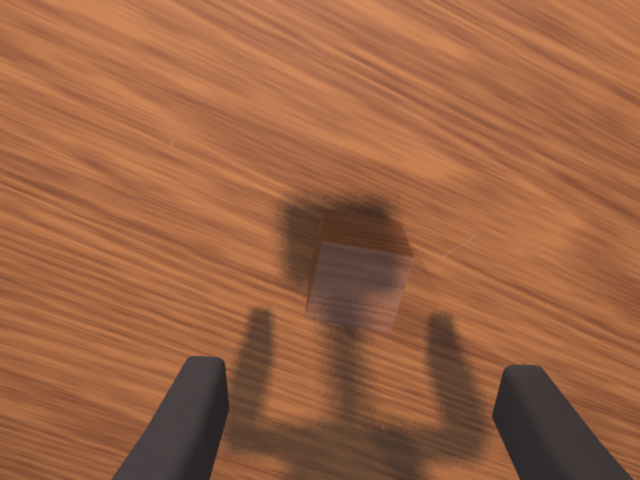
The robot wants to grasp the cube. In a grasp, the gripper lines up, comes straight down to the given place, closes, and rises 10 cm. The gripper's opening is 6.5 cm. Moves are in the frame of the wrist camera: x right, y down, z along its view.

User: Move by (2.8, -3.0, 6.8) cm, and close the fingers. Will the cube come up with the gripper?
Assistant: No.

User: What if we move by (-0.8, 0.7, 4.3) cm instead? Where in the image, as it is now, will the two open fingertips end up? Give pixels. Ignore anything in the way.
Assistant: (230, 364) and (420, 370)

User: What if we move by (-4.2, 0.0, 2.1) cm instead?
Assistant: (97, 362) and (321, 368)

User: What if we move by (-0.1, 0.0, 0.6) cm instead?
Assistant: (228, 379) and (484, 386)

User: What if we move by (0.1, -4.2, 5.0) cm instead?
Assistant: (260, 222) and (441, 226)
